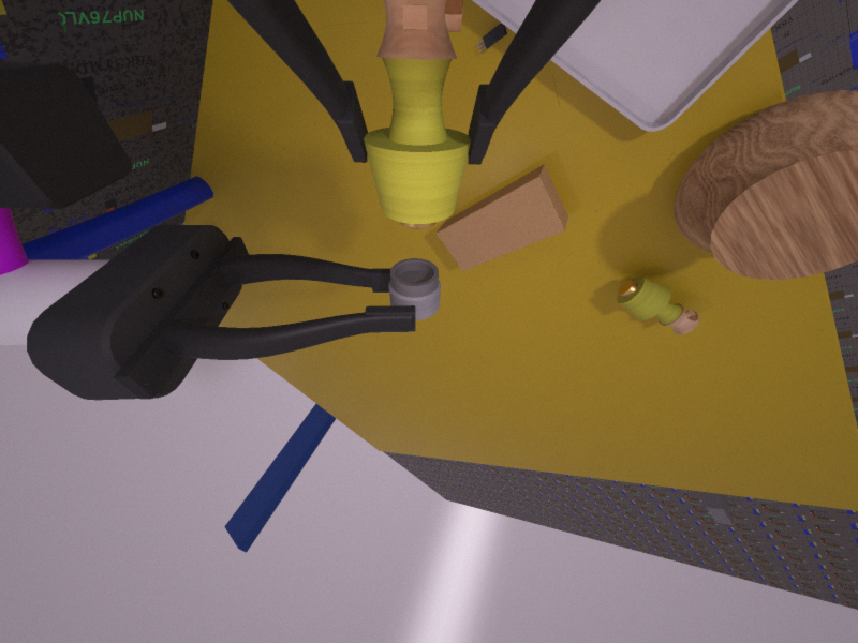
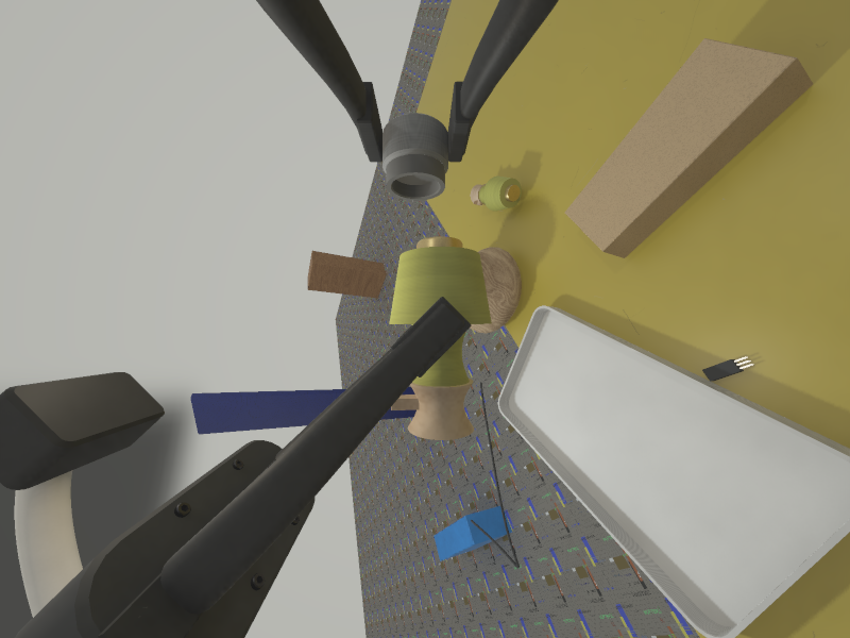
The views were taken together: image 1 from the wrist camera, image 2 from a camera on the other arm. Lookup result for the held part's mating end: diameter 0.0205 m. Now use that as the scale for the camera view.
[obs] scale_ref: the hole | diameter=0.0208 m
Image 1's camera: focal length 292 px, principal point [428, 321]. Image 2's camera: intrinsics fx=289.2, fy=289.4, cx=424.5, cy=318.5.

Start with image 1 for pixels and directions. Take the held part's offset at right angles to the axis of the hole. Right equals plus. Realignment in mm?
-2.3 mm
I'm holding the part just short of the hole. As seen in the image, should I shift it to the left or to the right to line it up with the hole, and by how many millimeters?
To the left, 2.3 mm
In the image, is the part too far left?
No
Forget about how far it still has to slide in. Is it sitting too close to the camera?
No
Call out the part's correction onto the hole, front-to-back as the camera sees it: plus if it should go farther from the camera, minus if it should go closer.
-10.6 mm
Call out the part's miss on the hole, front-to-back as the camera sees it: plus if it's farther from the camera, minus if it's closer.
+10.6 mm
